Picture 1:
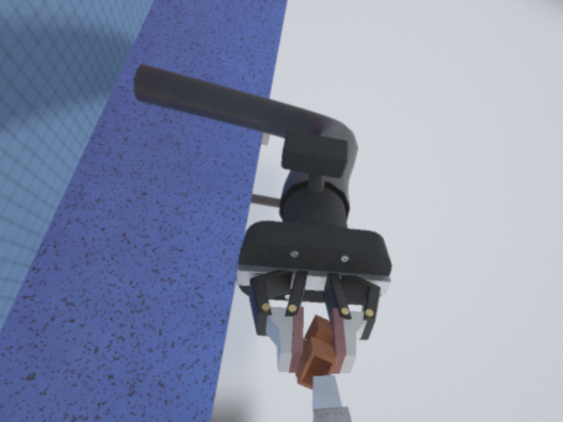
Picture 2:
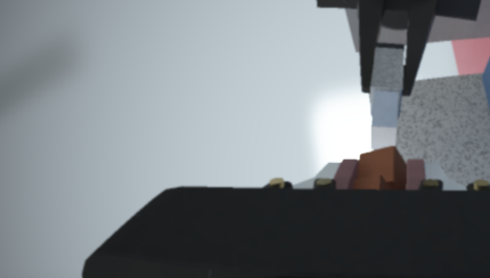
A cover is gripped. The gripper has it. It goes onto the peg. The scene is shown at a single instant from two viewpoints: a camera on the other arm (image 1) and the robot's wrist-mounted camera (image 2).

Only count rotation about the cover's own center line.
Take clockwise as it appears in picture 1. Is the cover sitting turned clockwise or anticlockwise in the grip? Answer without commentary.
clockwise
